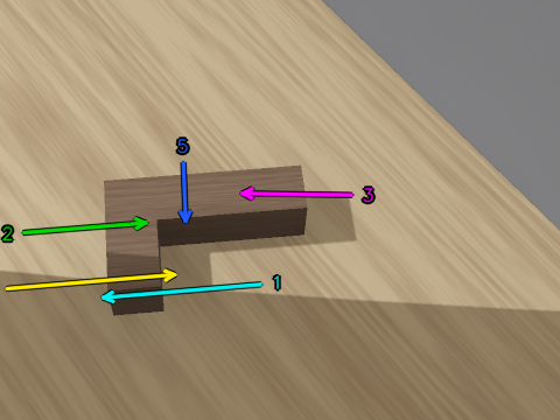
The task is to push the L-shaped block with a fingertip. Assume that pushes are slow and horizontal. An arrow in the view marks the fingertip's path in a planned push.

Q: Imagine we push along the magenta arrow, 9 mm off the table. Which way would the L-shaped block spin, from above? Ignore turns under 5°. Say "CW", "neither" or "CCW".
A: CCW
